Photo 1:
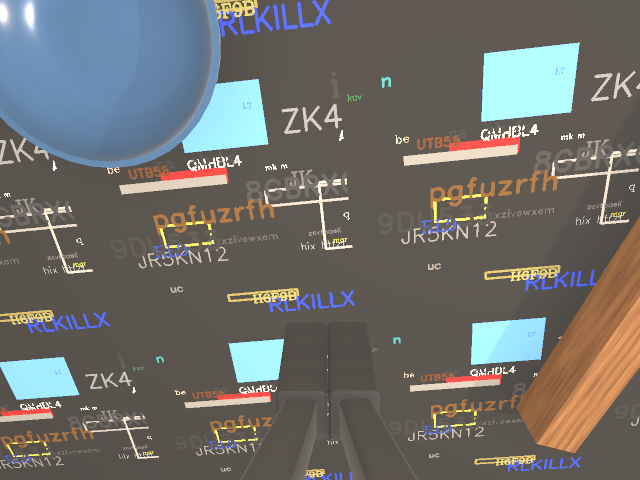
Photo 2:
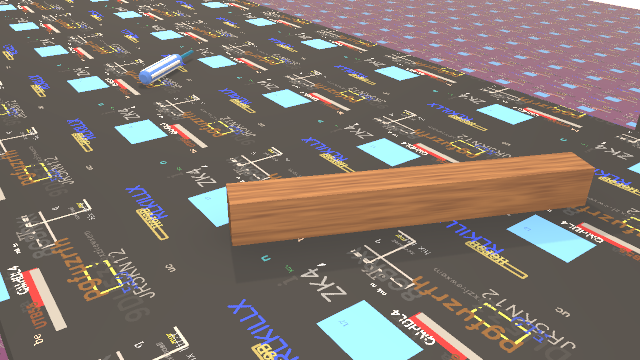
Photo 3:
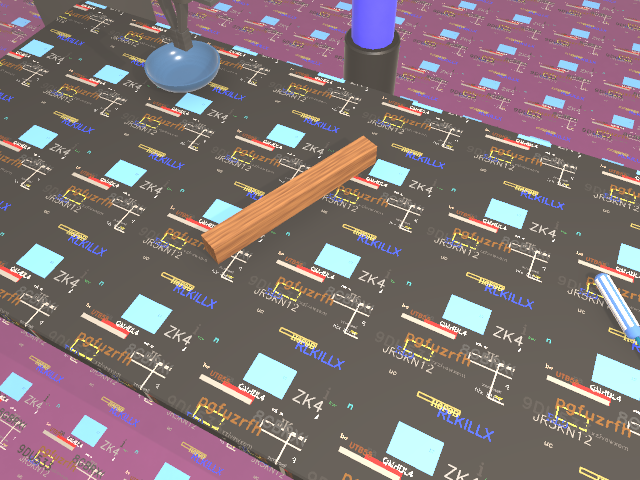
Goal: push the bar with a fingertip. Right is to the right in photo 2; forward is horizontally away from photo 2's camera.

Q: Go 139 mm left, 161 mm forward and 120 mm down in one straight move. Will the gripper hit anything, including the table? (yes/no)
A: yes
